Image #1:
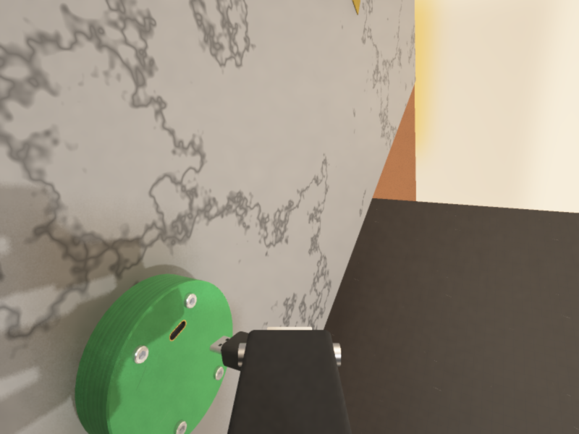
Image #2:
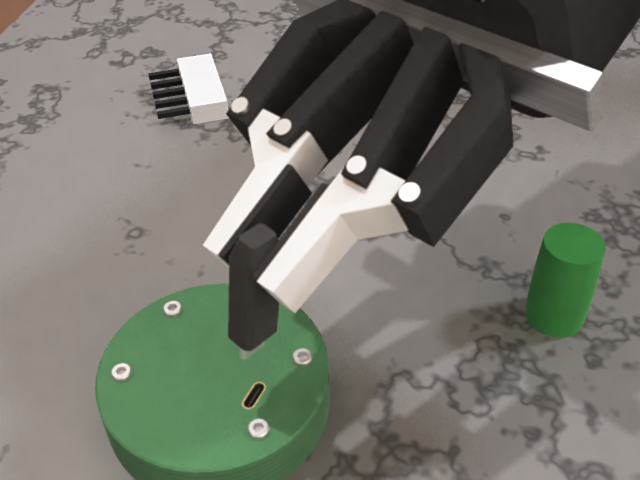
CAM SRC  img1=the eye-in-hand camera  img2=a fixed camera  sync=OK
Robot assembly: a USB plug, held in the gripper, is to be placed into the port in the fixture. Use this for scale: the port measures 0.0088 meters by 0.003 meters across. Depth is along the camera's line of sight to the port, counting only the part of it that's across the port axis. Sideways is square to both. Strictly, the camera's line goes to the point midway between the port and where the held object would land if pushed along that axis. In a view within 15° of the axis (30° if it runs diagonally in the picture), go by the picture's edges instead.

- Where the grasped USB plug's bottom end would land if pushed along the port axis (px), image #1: [176, 330]
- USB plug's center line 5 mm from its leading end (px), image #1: [227, 346]
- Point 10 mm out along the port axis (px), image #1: [198, 336]
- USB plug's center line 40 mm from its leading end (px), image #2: [257, 240]

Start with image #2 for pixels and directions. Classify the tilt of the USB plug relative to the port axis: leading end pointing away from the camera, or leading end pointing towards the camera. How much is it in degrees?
Away, 1°

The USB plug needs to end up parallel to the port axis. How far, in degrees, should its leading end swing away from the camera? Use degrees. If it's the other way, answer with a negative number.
-1
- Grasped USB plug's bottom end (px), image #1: [217, 343]

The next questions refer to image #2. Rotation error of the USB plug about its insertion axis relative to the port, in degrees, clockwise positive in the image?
+17
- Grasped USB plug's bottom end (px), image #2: [251, 350]
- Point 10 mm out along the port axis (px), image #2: [251, 373]
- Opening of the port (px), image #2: [254, 395]
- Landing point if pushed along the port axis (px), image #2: [257, 394]

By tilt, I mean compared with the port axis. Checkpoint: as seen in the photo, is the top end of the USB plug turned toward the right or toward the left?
right

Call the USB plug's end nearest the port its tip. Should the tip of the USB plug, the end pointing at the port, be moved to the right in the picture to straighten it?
Yes
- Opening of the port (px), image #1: [177, 330]
